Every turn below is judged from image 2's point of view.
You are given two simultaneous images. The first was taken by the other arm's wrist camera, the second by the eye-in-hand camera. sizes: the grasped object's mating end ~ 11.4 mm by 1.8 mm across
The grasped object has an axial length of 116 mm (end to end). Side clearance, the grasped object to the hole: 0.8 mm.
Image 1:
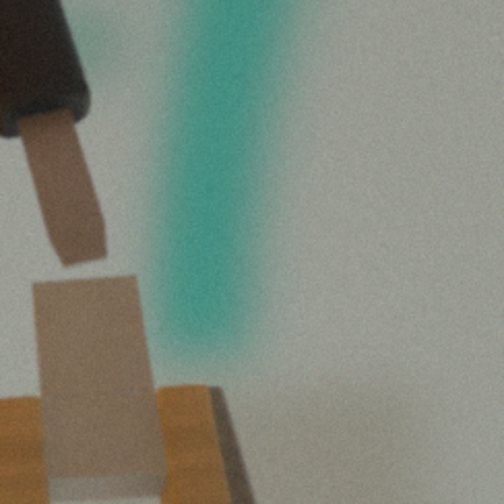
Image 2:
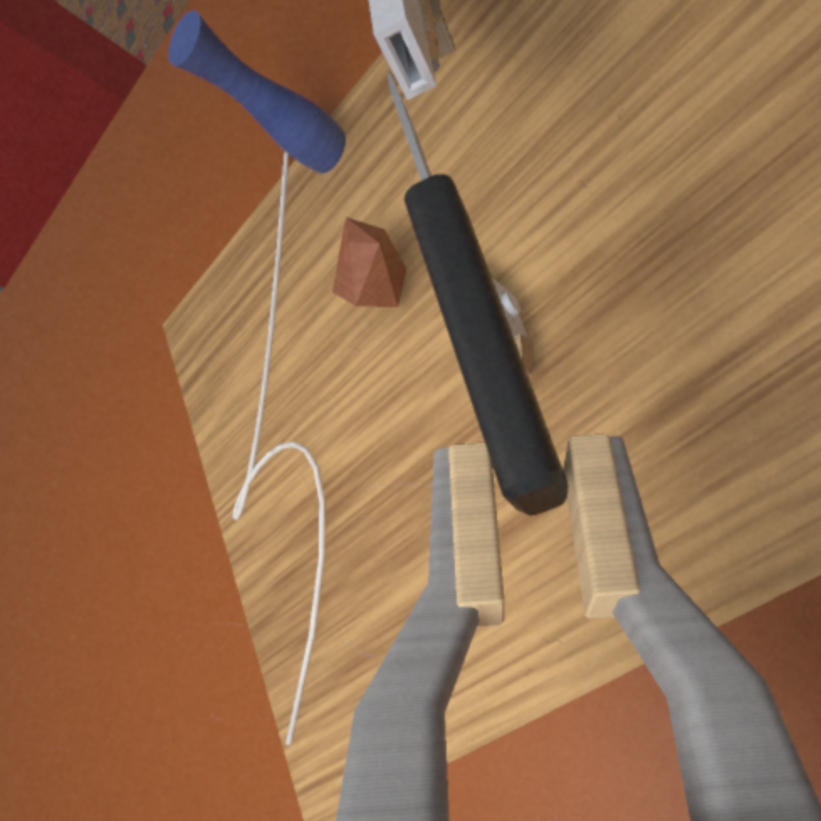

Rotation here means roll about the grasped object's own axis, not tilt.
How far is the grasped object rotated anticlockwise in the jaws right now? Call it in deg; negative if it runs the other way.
15
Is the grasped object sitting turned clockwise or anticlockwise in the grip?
Anticlockwise
